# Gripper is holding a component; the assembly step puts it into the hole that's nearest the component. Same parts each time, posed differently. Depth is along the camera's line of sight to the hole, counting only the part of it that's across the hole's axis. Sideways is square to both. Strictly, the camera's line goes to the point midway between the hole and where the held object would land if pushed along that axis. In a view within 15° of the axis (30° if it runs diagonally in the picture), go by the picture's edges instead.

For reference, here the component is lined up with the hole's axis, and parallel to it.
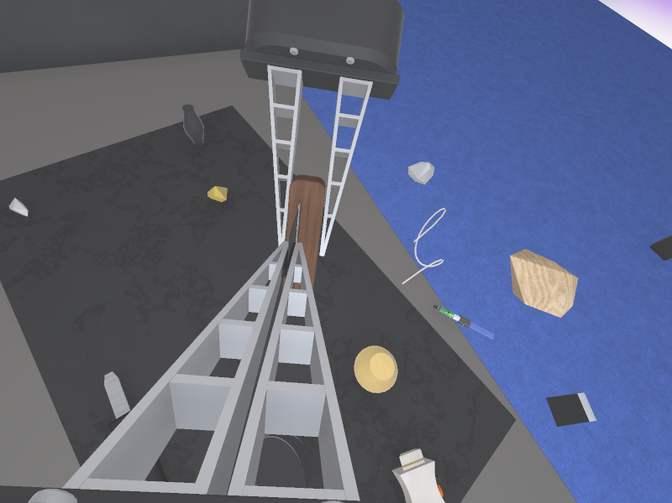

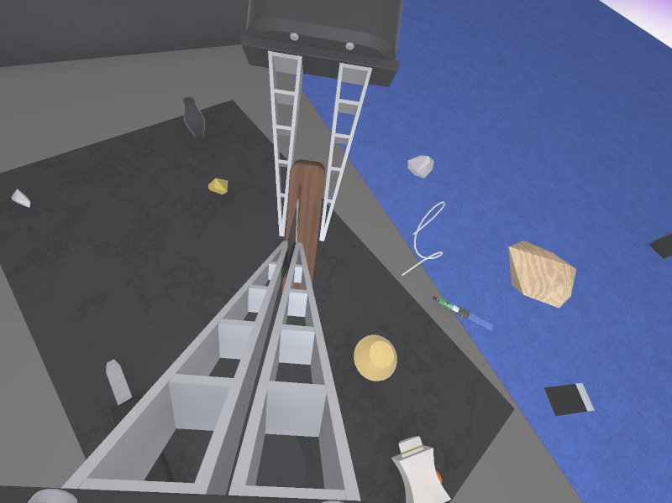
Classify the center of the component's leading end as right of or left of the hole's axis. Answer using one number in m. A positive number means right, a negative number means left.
0.0017
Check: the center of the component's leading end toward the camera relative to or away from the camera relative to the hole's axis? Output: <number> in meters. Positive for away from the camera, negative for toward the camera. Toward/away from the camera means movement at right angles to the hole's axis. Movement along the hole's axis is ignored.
0.0061
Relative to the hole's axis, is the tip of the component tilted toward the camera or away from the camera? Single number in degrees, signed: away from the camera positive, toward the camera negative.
-3
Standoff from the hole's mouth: 0.0075 m

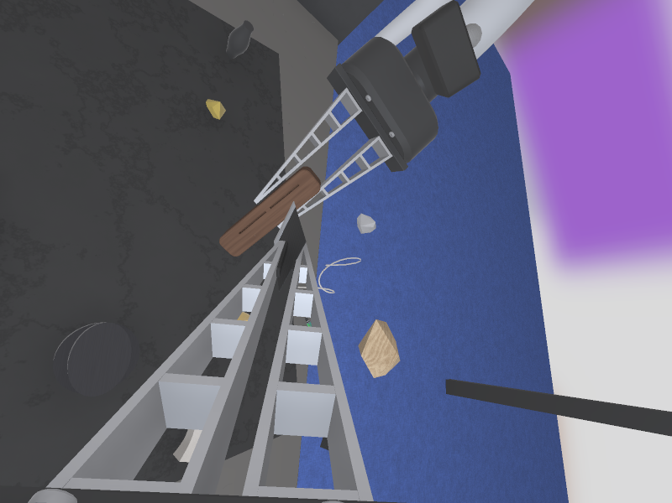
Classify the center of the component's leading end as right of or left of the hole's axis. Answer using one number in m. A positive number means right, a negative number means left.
0.0069
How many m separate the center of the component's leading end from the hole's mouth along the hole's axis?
Hard to tell at this size: about 0.0480 to 0.0720 m. A closer look would help.

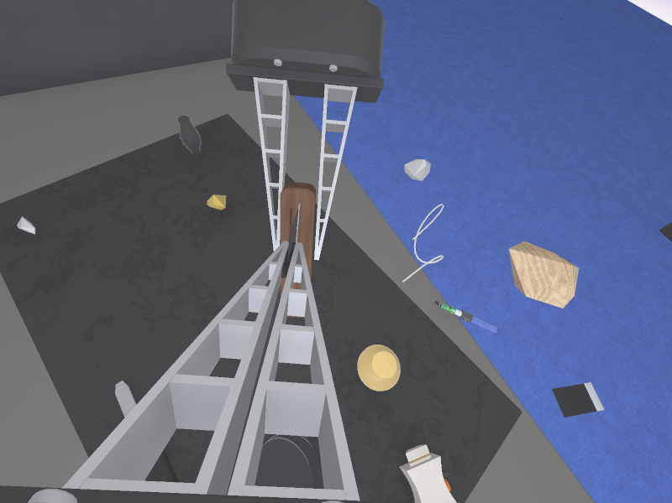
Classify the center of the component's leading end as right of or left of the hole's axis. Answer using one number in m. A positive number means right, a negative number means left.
0.0033
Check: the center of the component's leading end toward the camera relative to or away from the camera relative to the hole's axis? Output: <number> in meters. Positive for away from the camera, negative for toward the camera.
-0.0067
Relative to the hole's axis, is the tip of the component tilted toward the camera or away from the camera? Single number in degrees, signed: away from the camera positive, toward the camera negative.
0
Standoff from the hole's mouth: 0.0034 m

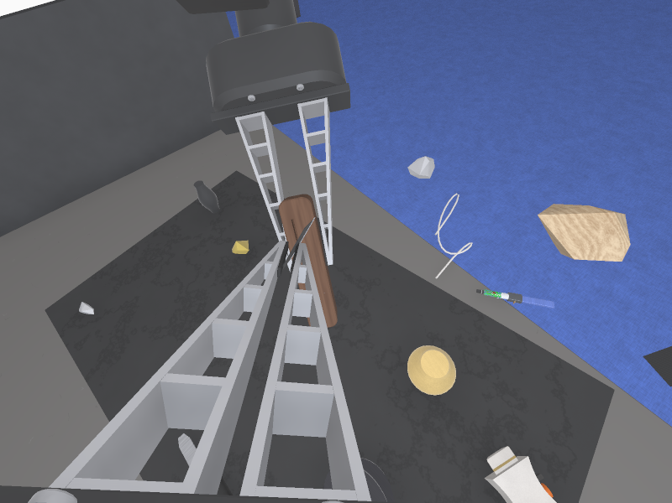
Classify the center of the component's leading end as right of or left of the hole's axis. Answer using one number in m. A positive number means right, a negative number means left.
0.0027
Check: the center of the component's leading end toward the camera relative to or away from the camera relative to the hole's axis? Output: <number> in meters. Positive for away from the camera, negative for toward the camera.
-0.0066
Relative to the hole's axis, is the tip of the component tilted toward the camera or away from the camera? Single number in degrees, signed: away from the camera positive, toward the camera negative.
6
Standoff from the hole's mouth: 0.0079 m
